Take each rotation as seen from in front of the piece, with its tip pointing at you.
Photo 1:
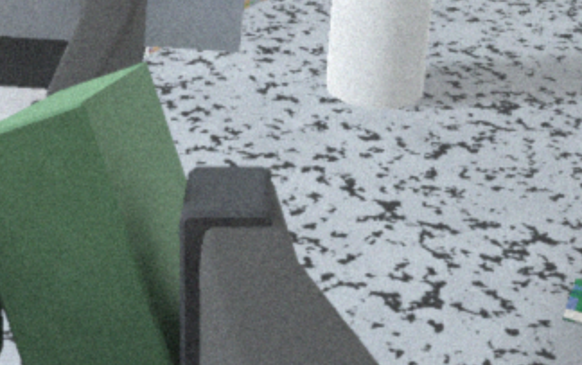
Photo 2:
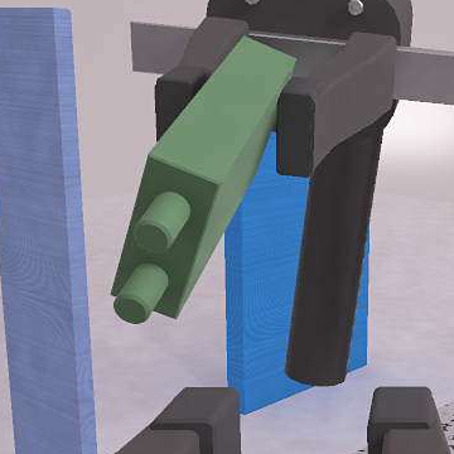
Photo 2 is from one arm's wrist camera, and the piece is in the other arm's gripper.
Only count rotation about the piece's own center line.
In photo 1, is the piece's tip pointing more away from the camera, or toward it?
Away

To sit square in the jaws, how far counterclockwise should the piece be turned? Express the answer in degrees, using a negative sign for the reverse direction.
18.7
